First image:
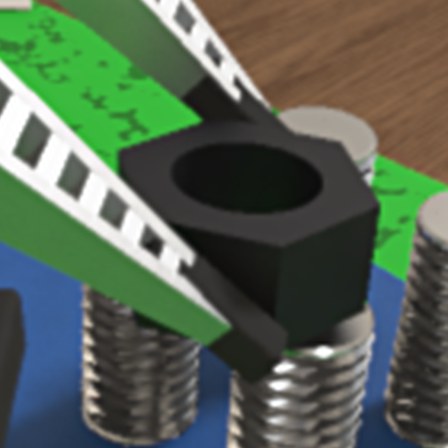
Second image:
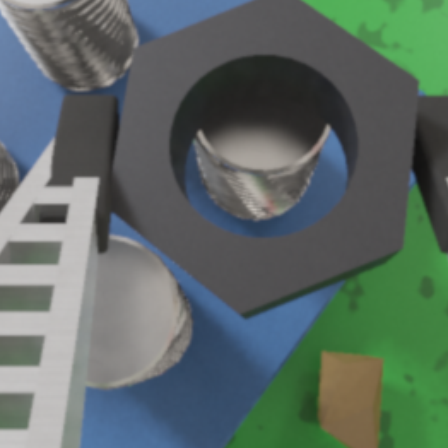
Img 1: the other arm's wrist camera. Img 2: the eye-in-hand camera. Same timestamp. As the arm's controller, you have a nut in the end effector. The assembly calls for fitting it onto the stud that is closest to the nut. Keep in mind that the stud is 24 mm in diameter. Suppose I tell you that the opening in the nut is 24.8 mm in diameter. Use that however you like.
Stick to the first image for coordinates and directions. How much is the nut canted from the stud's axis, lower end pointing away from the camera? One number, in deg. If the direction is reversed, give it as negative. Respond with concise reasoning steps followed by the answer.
Lower end at (237,284)
20 mm back along its center line: (246,178)
If it were straight, that would be at (246,182)
The difference has a component of 3.6 px away from the camera
At about 3.21 px/mm, that's 3.6 / 3.21 = 1.1 mm
Its top leans asin(1.1 / 20) = 3° that way, so its lower end points towards the camera
=> -3
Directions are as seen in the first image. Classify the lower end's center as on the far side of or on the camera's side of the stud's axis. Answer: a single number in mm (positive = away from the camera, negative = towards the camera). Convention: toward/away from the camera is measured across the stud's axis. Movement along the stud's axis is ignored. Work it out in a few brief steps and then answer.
The first image: lower end at (237,284), stud at (307,310)
The second image: lower end at (265,174), stud at (262,103)
Let g be the gap along the axis, d the offset away from the first image's camera, and s the offset to the right in the first image
s ≈ -12.2 mm
In the first image it looks 2.9 mm out along the axis: 0.81 g + 0.58 d + 0.02 s = 2.9
In the second image it looks 1.8 mm across the axis (right is positive): -0.98 d - 0.2 s = 1.8
Solving: g = 3.4 mm, d = 0.7 mm
=> 0.7
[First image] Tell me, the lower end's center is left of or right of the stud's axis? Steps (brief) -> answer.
Lower end at (237,284), stud at (307,310)
Gap along the axis ≈ 3.3 mm
Pushed straight on, it lands at (236,300)
Its miss has a component of 71.9 px left
Scale that way ≈ 5.89 px/mm
Offset = 71.9 / 5.89 = 12.2 mm
=> left
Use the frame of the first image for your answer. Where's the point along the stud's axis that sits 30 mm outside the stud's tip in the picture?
(326,156)
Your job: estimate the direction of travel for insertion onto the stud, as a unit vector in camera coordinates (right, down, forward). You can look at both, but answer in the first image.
[-0.08, 0.79, 0.61]
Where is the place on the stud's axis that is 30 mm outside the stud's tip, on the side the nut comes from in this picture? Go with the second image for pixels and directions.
(270,38)
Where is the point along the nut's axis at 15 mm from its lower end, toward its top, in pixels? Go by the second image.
(263,152)
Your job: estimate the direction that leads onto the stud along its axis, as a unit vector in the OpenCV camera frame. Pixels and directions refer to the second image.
[0.05, 0.24, 0.97]
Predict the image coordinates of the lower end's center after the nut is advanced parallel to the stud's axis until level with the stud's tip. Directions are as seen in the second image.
(264,178)
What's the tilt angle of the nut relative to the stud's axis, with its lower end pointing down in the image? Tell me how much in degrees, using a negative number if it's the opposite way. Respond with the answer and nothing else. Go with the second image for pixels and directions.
0
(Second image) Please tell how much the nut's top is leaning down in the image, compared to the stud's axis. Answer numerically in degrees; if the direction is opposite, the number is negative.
0
